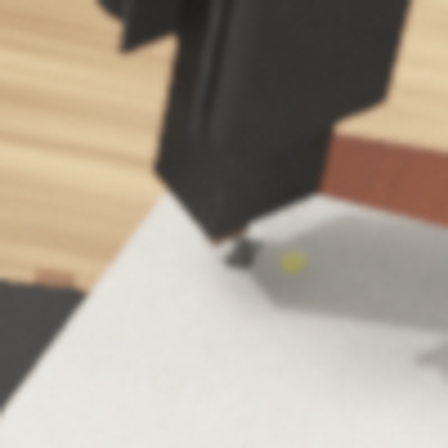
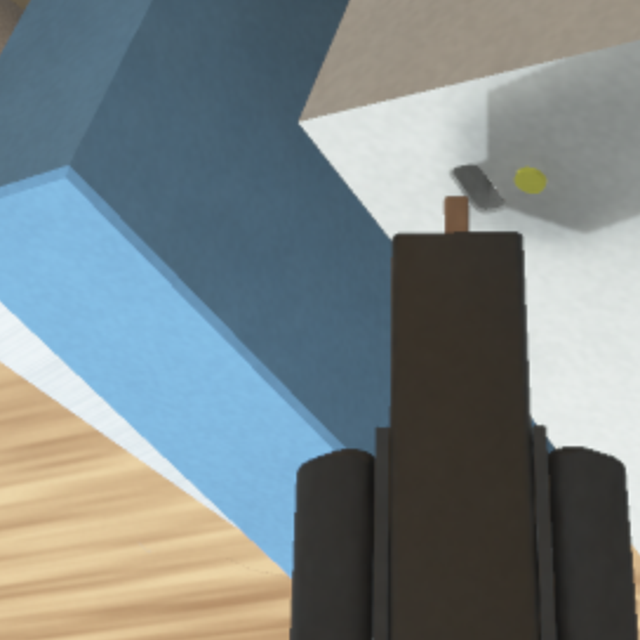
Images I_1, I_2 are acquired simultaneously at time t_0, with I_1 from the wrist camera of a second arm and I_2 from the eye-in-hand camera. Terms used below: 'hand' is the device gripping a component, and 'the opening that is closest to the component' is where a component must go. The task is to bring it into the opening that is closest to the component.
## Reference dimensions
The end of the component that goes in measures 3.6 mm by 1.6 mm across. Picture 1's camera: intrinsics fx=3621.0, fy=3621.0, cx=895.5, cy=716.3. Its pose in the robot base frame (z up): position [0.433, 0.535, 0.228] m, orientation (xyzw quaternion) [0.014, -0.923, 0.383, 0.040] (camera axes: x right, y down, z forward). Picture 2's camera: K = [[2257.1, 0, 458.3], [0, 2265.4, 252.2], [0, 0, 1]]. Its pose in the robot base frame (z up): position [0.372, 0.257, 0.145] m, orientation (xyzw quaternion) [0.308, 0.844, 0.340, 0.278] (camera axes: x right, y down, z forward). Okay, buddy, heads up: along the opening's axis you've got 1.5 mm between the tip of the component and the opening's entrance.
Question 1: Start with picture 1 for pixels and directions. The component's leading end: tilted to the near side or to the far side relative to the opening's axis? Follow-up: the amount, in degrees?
far side, 12°

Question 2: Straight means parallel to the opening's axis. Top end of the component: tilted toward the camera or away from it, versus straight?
Toward

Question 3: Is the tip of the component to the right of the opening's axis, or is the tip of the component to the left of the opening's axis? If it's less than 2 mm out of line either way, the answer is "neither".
neither

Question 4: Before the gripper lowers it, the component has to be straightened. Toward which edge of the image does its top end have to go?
Left

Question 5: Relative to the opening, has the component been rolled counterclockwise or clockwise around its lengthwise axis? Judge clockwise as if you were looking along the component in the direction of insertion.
clockwise

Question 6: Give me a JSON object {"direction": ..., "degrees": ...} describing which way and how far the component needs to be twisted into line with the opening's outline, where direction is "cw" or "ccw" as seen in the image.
{"direction": "ccw", "degrees": 31}
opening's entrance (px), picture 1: (244, 252)
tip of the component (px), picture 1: (225, 234)
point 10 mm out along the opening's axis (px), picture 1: (239, 145)
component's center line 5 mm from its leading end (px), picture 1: (234, 191)
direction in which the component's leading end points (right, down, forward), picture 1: [-0.28, 0.54, 0.79]
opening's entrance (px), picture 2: (477, 189)
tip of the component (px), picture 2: (456, 213)
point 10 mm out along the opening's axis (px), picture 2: (436, 309)
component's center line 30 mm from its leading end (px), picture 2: (463, 623)
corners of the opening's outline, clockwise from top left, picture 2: (448, 170), (475, 164), (506, 207), (480, 213)
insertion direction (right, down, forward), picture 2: [0.26, -0.75, 0.61]
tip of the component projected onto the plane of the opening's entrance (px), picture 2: (462, 196)
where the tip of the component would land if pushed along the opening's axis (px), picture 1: (226, 250)
